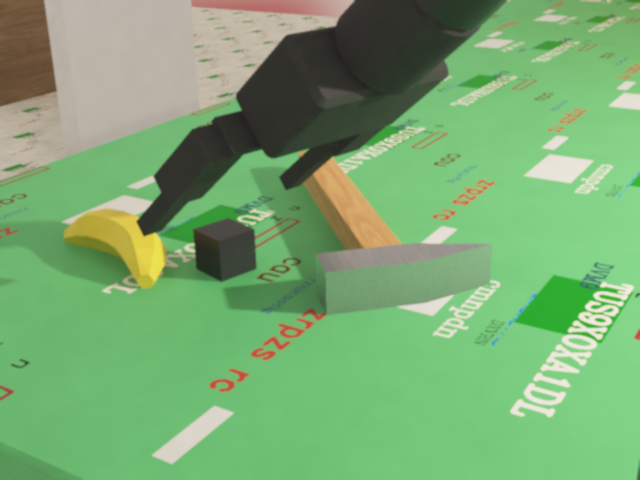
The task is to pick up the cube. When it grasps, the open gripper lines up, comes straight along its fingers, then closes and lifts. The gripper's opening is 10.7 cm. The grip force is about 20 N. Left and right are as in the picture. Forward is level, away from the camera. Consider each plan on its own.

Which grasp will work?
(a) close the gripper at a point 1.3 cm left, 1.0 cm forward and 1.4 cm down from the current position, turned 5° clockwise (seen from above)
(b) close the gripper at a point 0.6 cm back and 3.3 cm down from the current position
(b)

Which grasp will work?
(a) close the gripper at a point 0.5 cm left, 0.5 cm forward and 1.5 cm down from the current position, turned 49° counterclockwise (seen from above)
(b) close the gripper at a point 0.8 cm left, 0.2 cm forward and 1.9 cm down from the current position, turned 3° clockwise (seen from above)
(b)

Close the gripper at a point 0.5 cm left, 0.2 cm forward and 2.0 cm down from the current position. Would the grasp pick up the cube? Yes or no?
Yes

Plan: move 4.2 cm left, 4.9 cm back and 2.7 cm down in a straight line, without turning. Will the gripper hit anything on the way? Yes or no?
Yes

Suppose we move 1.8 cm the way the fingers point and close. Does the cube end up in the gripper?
No.

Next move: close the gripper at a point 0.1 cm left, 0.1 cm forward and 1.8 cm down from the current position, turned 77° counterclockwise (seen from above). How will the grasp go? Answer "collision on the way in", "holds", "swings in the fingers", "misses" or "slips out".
holds

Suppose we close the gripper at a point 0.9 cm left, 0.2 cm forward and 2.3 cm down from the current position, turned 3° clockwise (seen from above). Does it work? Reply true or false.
true

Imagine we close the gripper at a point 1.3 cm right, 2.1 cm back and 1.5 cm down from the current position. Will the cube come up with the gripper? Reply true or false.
false

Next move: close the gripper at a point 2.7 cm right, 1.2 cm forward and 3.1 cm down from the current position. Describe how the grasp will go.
A finger hits the hammer on the way in.
